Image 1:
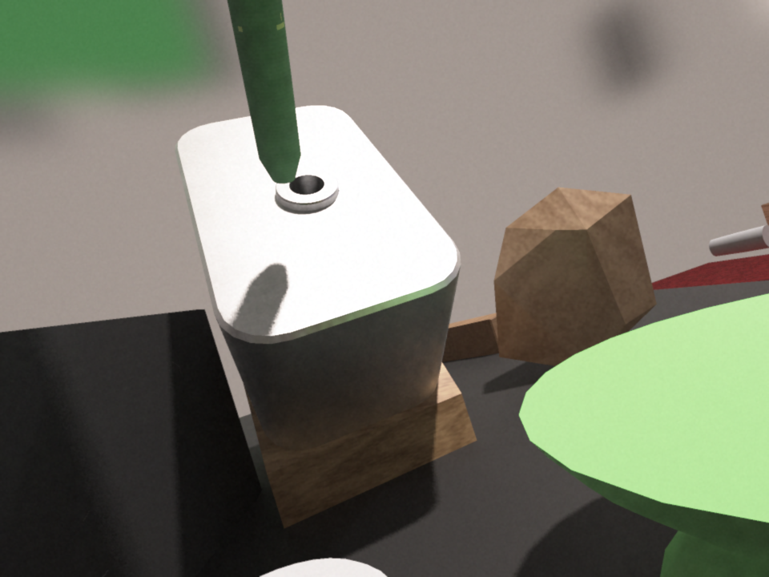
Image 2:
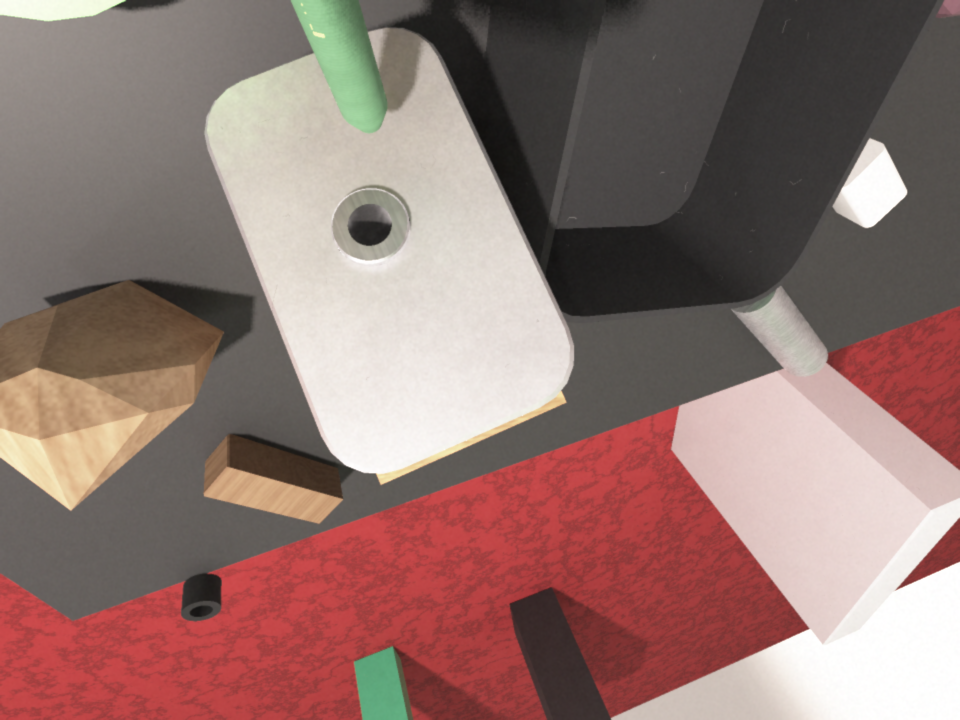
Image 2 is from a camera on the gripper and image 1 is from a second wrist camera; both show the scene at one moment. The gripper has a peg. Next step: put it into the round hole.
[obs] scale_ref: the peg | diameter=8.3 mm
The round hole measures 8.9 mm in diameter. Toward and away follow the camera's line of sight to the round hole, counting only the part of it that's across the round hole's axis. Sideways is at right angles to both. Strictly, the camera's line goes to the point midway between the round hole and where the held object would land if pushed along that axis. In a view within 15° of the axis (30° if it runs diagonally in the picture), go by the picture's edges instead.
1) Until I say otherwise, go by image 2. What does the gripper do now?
Move the peg 7.3 mm left and 13.4 mm to the near side. Then guide it straight in.
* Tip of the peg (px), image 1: (283, 177)
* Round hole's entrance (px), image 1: (306, 184)
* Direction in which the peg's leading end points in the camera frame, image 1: [-0.02, 0.70, 0.71]
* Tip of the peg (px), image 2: (369, 120)
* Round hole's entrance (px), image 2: (369, 224)
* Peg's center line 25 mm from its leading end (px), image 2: (334, 23)
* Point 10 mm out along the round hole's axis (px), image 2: (359, 203)
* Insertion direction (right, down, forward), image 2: [-0.01, 0.14, 0.99]
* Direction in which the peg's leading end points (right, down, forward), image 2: [-0.01, 0.10, 0.99]
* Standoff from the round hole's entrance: 11.9 mm
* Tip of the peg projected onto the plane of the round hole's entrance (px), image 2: (380, 153)
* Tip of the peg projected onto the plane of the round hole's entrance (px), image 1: (291, 223)
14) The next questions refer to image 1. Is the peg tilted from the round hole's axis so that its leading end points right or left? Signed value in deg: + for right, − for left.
-1
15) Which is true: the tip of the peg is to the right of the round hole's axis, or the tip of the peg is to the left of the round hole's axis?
Left
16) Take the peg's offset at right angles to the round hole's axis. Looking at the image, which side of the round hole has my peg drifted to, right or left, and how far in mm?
Left, 4.9 mm
